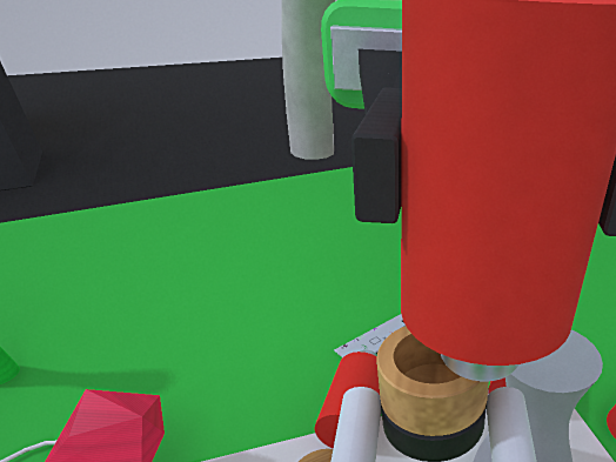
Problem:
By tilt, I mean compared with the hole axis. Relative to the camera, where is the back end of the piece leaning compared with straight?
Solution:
Away from the camera
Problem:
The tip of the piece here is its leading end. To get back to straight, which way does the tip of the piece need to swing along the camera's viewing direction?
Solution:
Away from the camera
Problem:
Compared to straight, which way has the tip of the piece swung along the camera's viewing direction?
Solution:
Toward the camera
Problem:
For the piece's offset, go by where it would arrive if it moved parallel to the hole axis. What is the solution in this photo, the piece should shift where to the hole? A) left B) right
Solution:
A
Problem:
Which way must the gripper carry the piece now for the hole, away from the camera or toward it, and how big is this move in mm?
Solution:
Away from the camera, 7 mm.
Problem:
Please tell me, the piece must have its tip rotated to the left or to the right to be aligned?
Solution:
To the right.
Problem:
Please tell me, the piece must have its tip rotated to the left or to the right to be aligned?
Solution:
To the right.
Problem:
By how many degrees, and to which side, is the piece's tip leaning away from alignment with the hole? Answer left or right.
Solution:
2 degrees, left
